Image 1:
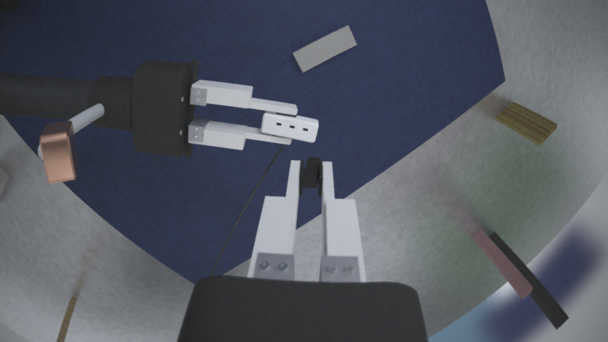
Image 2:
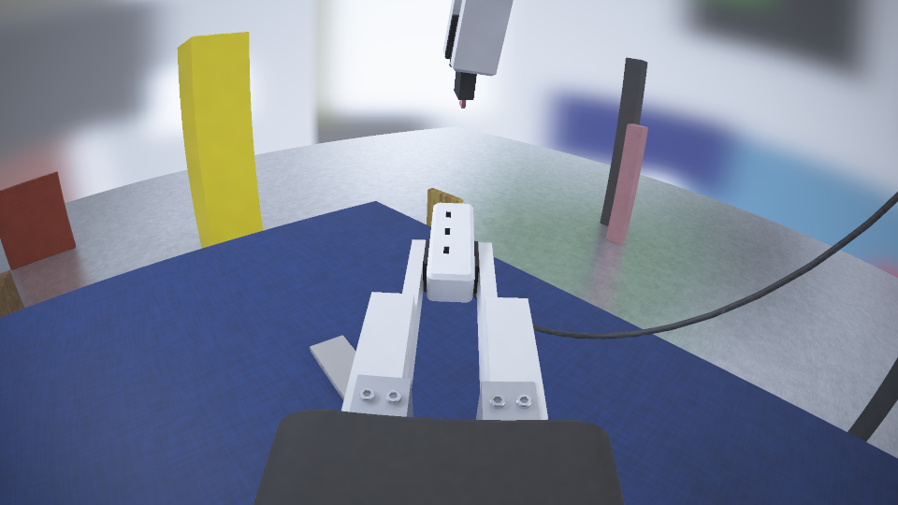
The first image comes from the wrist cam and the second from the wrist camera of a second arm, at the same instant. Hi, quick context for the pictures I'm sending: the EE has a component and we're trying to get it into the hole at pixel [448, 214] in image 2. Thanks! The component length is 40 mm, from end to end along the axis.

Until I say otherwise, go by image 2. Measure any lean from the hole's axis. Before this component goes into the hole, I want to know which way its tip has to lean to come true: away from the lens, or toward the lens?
Toward the lens
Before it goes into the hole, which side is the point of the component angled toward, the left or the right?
It's angled toward the left.
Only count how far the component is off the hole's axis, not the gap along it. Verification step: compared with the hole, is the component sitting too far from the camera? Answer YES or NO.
YES
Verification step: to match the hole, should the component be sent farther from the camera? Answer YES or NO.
NO
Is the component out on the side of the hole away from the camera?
Yes
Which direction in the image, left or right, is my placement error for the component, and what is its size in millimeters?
Right, 5 mm
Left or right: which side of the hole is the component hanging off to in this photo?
right
